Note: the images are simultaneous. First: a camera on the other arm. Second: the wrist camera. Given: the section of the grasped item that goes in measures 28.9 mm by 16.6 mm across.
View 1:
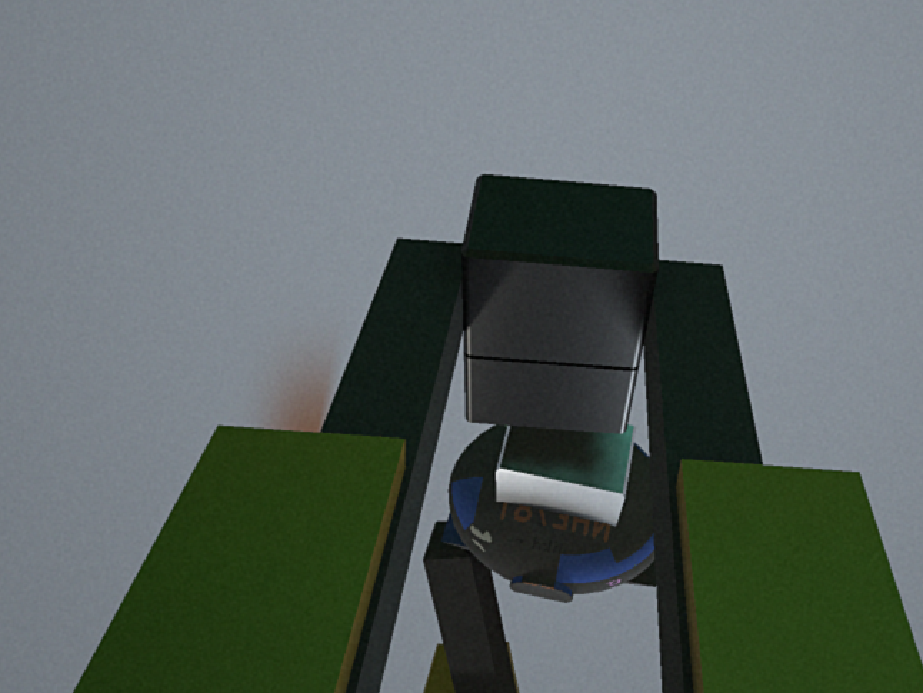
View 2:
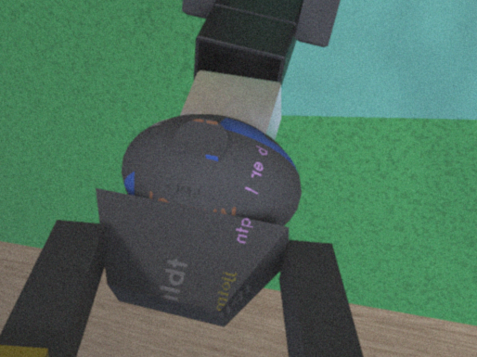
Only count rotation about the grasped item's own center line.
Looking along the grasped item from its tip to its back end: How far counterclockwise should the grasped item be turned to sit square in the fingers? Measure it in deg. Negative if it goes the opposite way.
10
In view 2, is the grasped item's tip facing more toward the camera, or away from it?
away
